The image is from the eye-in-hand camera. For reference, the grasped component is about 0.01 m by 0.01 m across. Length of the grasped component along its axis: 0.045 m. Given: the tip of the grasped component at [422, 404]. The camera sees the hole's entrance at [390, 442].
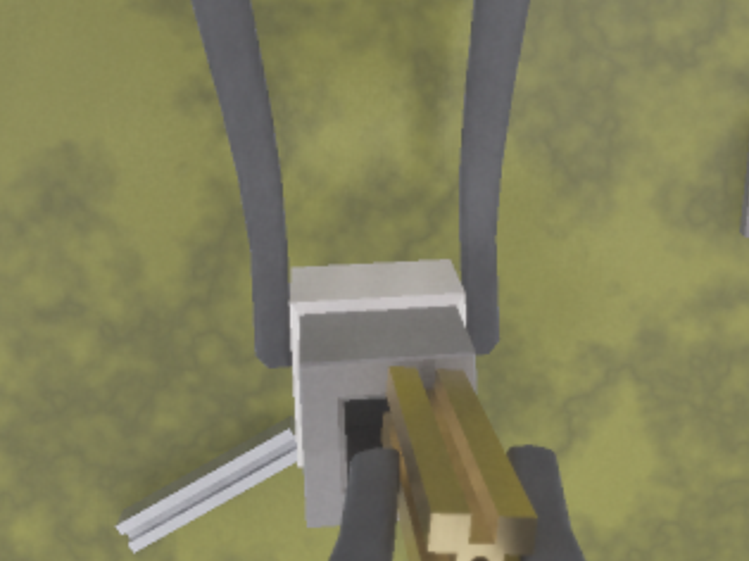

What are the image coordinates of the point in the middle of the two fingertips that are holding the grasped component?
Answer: [453, 458]
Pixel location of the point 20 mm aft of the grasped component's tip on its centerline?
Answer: [442, 462]
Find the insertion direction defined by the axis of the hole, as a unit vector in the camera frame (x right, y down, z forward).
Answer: [-0.12, -0.19, 0.97]
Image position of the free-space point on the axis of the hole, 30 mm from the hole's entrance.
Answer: [409, 558]
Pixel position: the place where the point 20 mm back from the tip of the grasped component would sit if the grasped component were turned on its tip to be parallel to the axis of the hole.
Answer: [438, 471]
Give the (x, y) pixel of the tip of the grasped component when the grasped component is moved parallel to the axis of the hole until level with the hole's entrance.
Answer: [421, 400]
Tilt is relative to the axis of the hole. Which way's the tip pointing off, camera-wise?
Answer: Away from the camera.
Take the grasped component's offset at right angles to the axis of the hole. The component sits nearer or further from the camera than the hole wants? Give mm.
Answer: Nearer, 5 mm.
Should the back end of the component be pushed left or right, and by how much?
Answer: Left, 2°
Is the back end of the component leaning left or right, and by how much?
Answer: Right, 2°
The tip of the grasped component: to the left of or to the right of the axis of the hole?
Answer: right
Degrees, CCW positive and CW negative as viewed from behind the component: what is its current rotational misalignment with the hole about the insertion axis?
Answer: -8°
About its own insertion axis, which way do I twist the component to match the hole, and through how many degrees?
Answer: Counterclockwise, through 8 degrees.
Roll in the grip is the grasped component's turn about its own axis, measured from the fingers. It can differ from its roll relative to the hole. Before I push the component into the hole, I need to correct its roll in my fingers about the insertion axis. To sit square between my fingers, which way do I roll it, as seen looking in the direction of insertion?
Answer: Counterclockwise
